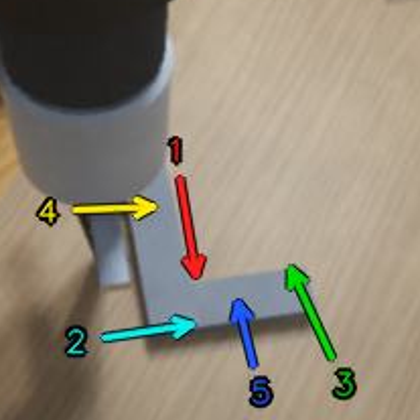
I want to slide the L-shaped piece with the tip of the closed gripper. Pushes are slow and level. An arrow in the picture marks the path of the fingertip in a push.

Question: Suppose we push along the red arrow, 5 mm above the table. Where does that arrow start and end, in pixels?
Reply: From (180, 178) to (196, 275)

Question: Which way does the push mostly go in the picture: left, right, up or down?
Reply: down

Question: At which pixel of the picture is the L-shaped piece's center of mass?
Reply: (193, 267)

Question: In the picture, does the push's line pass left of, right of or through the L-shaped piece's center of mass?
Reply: Through it

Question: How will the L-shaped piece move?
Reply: It slides along with almost no turn.
